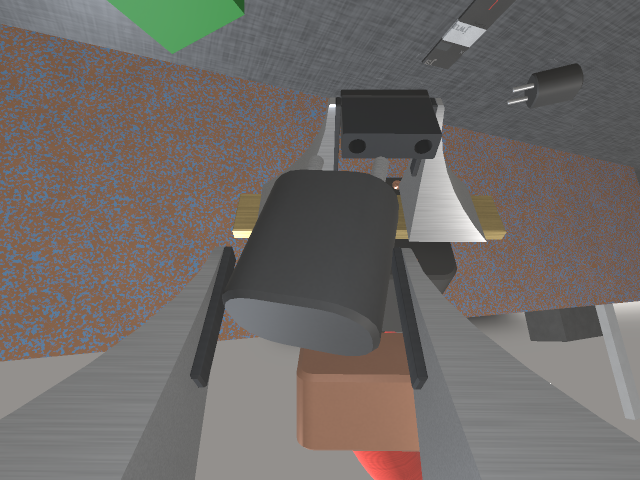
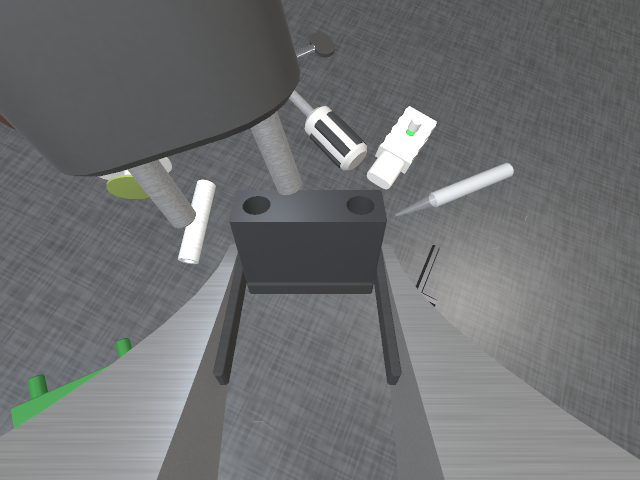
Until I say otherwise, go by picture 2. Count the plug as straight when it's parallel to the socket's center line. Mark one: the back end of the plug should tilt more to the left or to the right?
right

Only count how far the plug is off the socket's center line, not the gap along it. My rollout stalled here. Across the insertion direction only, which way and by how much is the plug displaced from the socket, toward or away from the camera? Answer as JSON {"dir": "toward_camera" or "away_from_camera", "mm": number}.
{"dir": "toward_camera", "mm": 1}

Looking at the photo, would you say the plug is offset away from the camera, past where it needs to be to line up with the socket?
No

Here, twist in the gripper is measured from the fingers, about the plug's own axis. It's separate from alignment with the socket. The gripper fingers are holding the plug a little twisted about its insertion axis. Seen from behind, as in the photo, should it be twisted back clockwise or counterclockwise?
Clockwise

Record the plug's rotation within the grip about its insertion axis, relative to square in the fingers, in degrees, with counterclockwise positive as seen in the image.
+10°

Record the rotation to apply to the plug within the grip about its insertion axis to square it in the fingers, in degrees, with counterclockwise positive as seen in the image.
-10°

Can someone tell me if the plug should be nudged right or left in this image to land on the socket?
It should be nudged right.

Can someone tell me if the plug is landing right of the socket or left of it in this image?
It's landing left of it.

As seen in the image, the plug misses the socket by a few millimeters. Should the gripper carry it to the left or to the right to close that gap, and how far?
To the right, 12 mm

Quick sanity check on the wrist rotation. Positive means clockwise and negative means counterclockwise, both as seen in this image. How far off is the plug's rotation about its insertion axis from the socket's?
-10°

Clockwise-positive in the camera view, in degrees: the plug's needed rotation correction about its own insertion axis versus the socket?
10°

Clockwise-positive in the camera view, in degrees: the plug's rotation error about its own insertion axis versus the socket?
-10°
